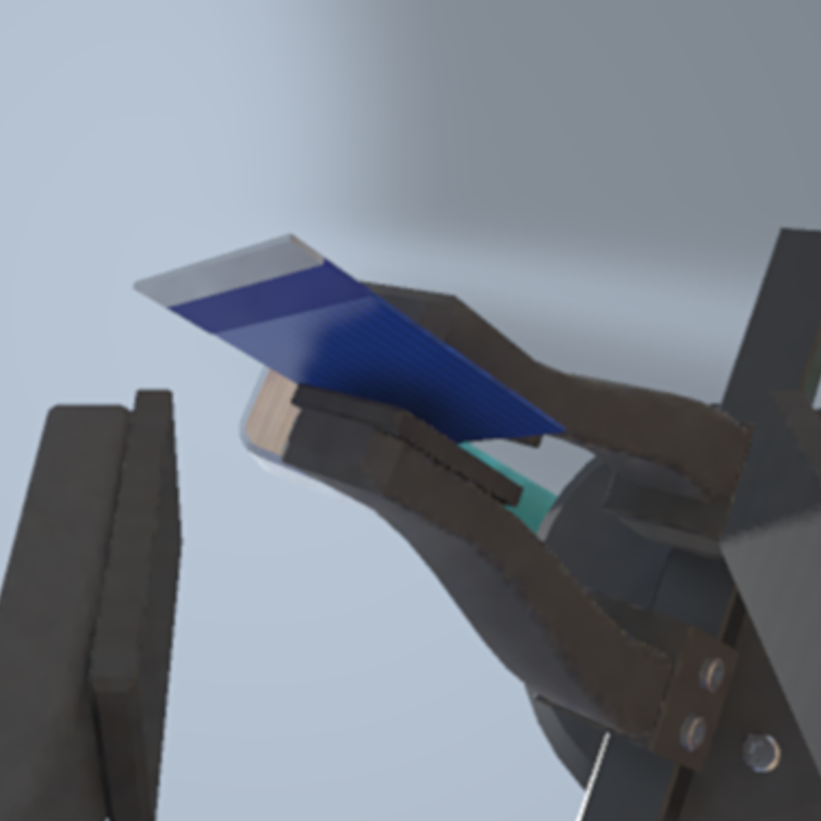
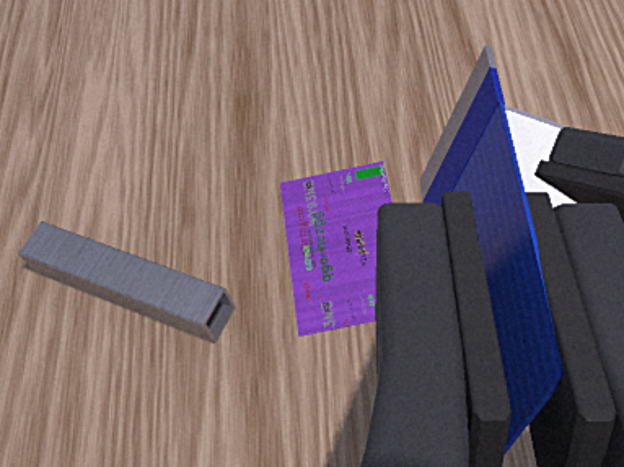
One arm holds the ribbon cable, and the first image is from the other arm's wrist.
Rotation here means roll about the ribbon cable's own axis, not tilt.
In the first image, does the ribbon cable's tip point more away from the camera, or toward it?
Toward
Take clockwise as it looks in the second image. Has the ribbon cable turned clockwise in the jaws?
Yes
